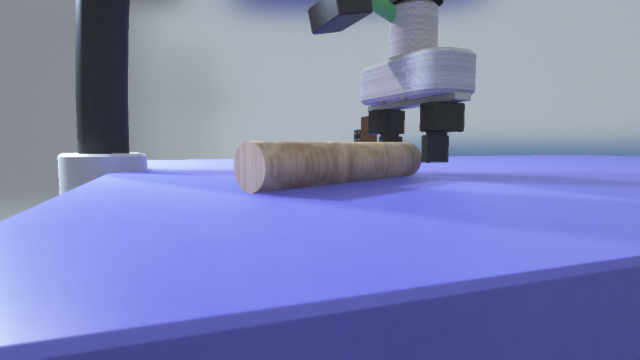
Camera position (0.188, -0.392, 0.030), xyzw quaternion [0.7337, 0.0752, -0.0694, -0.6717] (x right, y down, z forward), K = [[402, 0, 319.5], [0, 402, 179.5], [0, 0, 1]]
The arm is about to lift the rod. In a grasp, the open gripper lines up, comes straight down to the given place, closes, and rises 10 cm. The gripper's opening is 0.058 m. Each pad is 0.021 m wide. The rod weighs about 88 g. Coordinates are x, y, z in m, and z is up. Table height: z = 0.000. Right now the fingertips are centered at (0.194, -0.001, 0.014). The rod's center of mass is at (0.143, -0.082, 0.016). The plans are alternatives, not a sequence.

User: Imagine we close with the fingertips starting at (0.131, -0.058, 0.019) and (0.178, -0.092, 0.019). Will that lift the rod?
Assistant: Yes

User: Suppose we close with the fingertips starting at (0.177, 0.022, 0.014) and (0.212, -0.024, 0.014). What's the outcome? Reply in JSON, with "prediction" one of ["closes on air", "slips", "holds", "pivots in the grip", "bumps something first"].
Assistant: {"prediction": "slips"}
